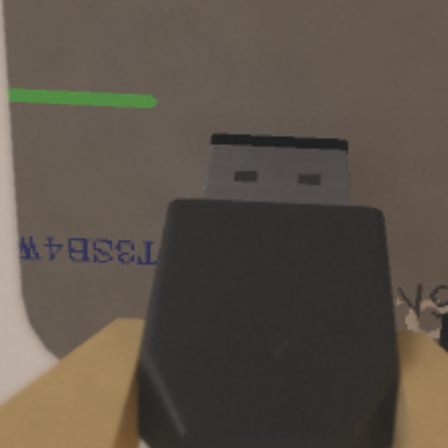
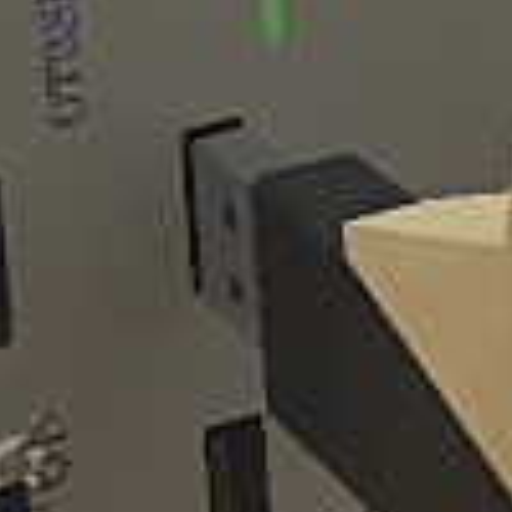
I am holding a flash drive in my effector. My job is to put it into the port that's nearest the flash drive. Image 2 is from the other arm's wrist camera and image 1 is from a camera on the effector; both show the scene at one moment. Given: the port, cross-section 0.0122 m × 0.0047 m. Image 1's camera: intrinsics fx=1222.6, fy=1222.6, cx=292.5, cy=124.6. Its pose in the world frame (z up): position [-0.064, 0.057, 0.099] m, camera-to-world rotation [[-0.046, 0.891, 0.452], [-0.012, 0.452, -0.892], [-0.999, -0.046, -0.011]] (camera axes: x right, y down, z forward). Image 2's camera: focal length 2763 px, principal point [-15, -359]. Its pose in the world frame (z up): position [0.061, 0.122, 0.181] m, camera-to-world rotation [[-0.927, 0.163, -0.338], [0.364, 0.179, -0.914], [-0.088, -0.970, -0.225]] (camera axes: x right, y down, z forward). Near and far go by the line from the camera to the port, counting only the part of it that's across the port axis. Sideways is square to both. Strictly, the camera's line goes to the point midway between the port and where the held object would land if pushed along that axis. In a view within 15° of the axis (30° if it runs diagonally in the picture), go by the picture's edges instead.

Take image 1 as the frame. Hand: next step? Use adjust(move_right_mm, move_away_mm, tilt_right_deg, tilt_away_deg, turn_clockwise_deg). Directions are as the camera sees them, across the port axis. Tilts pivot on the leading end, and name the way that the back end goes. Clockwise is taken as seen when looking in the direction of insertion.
adjust(0.0, -0.1, 0, 0, 0)

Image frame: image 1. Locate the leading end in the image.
[278, 168]

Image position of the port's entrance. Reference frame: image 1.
[278, 159]

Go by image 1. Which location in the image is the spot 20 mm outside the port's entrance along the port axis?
[273, 287]

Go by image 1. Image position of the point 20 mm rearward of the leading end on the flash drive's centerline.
[272, 300]

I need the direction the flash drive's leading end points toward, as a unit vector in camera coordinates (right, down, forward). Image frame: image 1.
[0.01, -0.45, 0.89]

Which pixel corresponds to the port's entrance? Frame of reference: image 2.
[217, 205]

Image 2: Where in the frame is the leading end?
[225, 213]

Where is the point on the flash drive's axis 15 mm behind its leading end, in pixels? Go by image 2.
[331, 300]

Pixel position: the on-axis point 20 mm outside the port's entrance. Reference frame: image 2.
[359, 323]

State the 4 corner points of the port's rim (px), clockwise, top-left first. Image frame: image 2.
[180, 130], [242, 115], [254, 278], [193, 295]

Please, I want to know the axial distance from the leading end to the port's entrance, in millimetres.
1.5

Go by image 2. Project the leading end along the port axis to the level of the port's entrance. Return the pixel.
[216, 205]

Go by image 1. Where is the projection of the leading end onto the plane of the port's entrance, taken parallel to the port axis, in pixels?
[278, 160]
